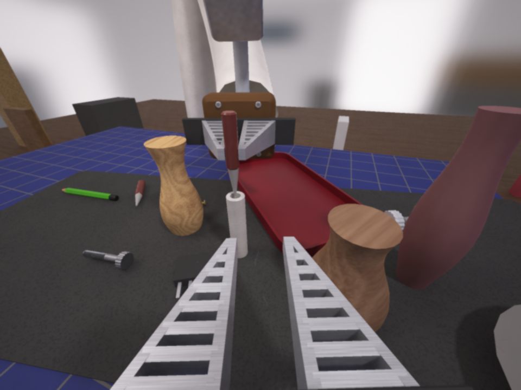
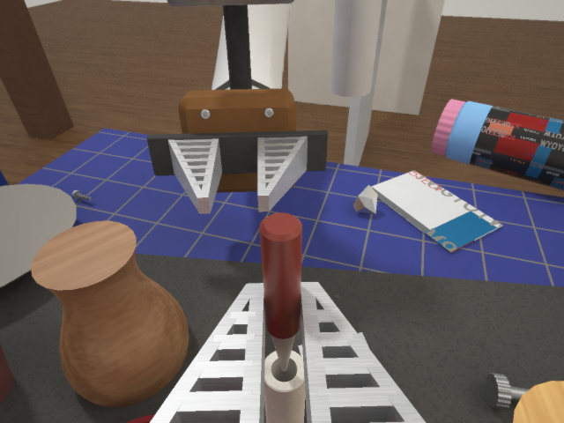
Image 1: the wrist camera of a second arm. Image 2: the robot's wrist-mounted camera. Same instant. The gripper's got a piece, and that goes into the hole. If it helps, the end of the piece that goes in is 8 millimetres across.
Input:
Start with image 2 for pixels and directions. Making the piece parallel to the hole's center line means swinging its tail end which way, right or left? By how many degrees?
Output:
0°

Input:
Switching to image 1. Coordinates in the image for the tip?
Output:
(235, 195)

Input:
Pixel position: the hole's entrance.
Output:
(235, 195)

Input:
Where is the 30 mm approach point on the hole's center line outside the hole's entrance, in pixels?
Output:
(232, 159)

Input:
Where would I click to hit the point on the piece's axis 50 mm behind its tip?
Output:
(230, 130)

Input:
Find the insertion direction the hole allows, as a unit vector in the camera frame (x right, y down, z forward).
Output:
[0.01, 0.85, 0.53]

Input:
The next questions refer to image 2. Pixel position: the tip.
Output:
(284, 369)

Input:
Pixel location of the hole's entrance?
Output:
(284, 368)

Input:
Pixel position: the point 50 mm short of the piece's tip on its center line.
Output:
(281, 259)

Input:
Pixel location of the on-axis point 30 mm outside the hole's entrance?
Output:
(283, 311)

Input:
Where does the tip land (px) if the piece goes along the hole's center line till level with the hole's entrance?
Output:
(284, 369)

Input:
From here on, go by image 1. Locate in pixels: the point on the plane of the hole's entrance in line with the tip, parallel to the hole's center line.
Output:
(235, 195)
